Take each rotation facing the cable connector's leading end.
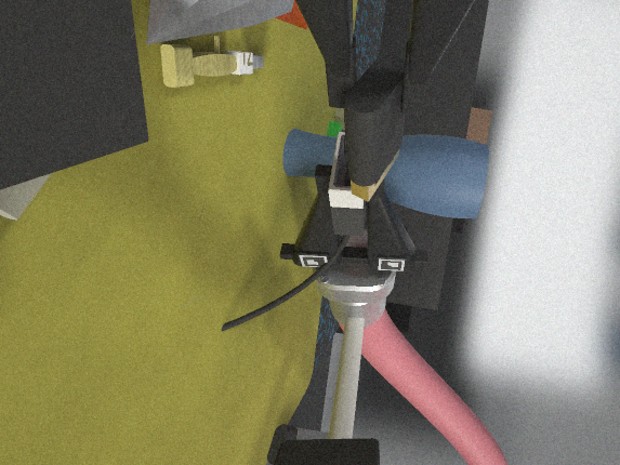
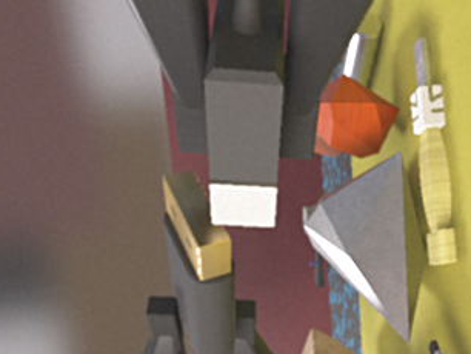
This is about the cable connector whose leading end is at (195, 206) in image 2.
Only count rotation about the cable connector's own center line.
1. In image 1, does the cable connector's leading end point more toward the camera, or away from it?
Away
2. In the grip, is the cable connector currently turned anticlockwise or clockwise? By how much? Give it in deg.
25° anticlockwise
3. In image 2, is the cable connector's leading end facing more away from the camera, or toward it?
Toward
